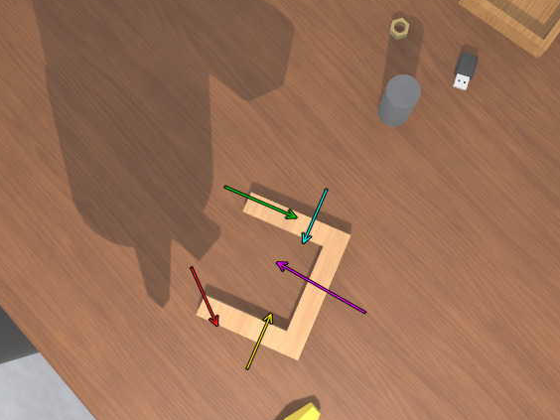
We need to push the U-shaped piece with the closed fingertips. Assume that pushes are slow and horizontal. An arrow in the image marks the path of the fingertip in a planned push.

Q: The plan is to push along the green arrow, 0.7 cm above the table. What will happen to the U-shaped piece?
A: It slides, and turns clockwise by about 25° (seen from above).
